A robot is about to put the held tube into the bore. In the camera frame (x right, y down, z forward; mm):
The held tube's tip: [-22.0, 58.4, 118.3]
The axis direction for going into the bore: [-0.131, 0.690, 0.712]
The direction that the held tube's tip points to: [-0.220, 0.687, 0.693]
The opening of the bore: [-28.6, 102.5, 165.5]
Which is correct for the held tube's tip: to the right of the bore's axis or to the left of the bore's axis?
Left
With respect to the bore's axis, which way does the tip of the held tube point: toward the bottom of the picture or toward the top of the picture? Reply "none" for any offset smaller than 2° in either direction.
none
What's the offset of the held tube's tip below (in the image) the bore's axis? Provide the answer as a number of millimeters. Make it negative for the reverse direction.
1.1
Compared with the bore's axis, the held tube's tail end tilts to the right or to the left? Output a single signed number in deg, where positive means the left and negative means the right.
-5.2
